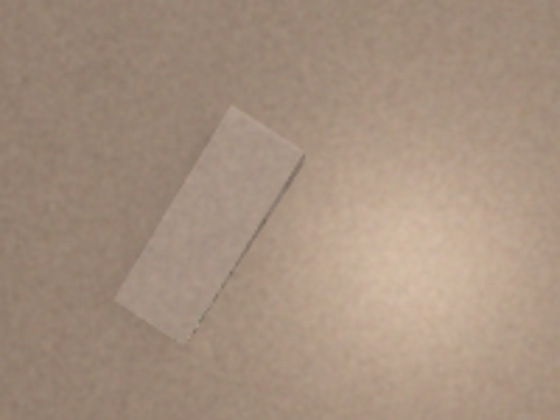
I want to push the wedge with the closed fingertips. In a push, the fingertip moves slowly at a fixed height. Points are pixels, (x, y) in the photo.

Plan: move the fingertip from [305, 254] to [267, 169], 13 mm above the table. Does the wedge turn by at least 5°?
Yes.
